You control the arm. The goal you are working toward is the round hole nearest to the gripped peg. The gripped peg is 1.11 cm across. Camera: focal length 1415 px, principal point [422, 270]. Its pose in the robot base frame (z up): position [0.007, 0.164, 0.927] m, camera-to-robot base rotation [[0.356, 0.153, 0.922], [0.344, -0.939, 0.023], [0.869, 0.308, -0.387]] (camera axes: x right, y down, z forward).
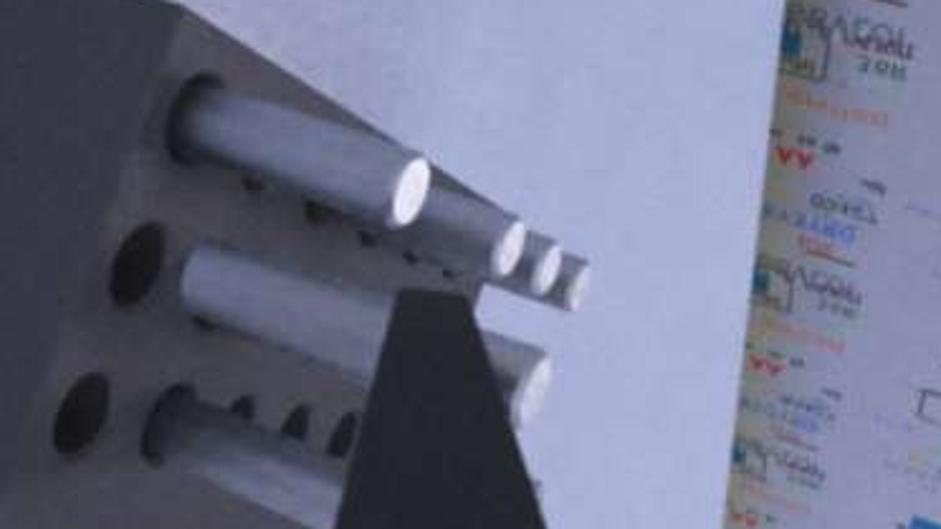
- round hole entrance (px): [142, 267]
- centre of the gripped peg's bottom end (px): [198, 273]
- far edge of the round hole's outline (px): [164, 276]
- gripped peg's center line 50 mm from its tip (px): [523, 387]
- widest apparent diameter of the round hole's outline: 87 px
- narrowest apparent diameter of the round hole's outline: 48 px
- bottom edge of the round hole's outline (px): [126, 308]
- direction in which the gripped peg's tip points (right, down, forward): [-0.88, -0.29, 0.37]
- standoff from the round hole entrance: 10.6 mm
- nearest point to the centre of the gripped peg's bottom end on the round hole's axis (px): [202, 291]
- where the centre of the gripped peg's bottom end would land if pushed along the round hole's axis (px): [138, 250]
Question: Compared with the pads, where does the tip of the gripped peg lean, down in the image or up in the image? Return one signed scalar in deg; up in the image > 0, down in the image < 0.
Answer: -1
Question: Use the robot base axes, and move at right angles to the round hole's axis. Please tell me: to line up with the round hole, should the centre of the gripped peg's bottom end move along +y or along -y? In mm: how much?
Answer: -y, 2.2 mm
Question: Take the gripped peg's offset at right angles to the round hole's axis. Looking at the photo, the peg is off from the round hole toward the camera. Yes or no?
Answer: Yes
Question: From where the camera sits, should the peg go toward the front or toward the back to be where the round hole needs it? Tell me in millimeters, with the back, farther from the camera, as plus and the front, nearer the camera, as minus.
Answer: +2.7 mm
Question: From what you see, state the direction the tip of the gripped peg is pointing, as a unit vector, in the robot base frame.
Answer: [-0.02, -0.02, -1.00]
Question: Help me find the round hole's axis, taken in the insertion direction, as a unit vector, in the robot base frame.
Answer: [0.00, 0.00, -1.00]
